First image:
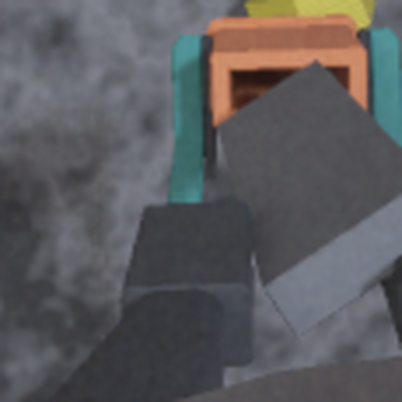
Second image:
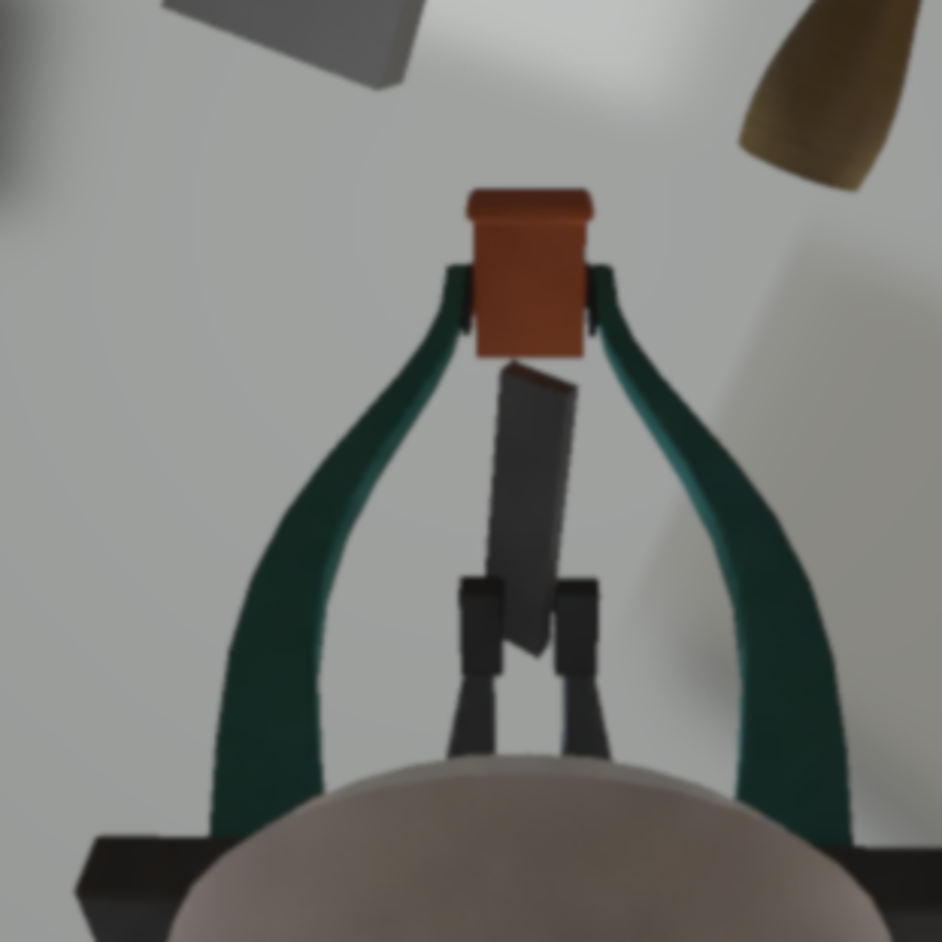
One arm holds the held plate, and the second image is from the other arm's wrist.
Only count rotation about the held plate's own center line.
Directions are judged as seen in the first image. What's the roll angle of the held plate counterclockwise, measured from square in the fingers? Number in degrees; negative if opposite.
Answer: 31.4
